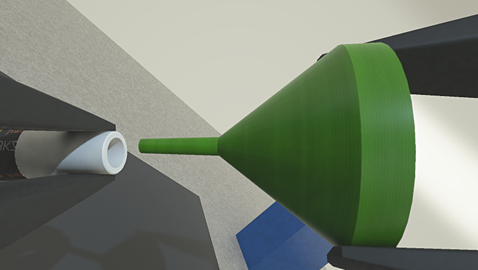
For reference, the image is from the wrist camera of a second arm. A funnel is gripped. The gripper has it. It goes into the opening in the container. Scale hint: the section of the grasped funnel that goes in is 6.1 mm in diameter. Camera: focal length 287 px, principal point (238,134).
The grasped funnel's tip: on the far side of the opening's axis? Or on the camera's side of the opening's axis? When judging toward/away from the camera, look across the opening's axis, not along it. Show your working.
Tip at (142,145), opening at (116,152)
Gap along the axis ≈ 11.7 mm
Pushed straight in, it lands at (109,145)
Its miss has a component of 7.0 px towards the camera
Scale that way ≈ 1.69 px/mm
Offset = 7.0 / 1.69 = 4.1 mm
So: Camera's side
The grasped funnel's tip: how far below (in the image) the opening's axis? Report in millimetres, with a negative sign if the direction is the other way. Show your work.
Tip at (142,145), opening at (116,152)
Gap along the axis ≈ 11.7 mm
Pushed straight in, it lands at (109,145)
Its miss has a component of 6.9 px up in the image
Scale that way ≈ 2.9 px/mm
Offset = 6.9 / 2.9 = 2.4 mm
So: -2.4
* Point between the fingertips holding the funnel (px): (321,148)
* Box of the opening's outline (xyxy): [107, 137, 124, 167]
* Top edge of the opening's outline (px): (116,137)
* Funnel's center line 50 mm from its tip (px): (295,146)
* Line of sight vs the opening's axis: 58°
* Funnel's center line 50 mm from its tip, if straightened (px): (295,146)
